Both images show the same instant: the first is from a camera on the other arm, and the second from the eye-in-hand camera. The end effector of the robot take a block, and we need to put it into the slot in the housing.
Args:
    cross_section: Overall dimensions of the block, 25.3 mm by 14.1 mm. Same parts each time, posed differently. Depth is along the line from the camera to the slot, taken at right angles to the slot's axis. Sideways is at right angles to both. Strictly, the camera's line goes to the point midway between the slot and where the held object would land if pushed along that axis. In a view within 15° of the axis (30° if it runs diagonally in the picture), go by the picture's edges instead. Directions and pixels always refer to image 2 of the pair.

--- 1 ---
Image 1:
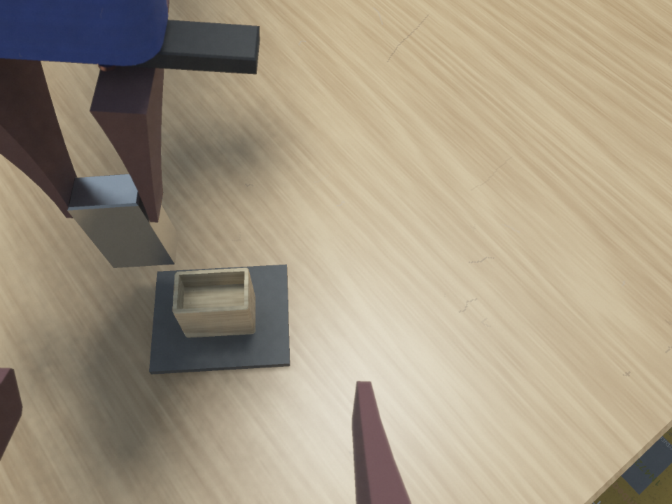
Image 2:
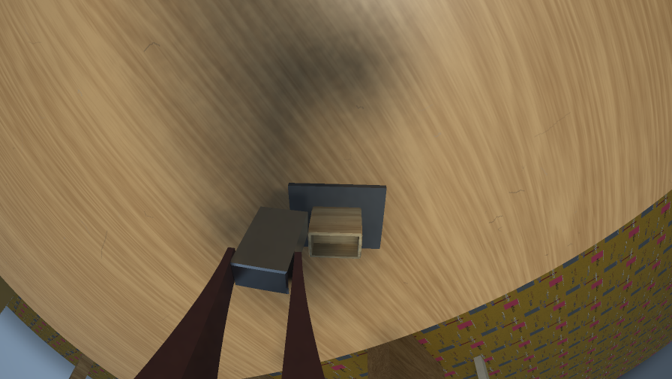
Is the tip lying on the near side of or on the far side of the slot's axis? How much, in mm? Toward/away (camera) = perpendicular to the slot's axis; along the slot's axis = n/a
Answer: 13.6 mm to the near side
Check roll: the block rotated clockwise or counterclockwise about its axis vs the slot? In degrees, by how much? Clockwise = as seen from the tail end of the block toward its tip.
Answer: 2° clockwise
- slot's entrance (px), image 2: (334, 246)

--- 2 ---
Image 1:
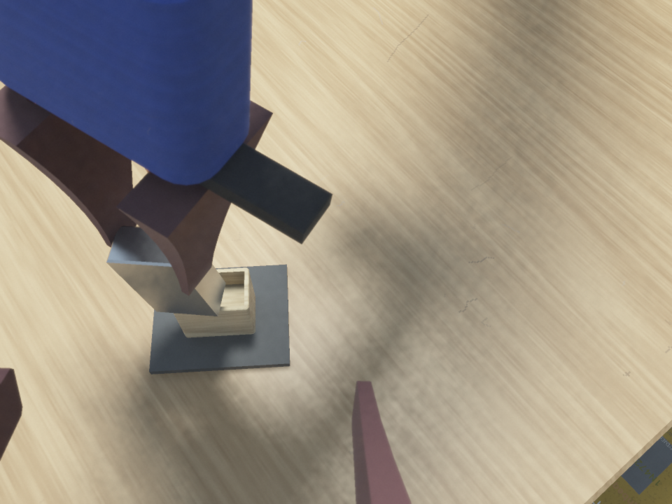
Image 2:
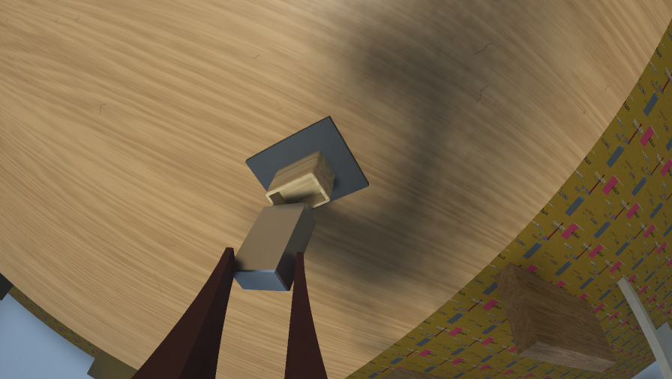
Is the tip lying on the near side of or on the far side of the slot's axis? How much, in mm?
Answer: 8.3 mm to the far side
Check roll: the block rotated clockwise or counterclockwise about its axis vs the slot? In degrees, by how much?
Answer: 12° clockwise
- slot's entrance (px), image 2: (296, 197)
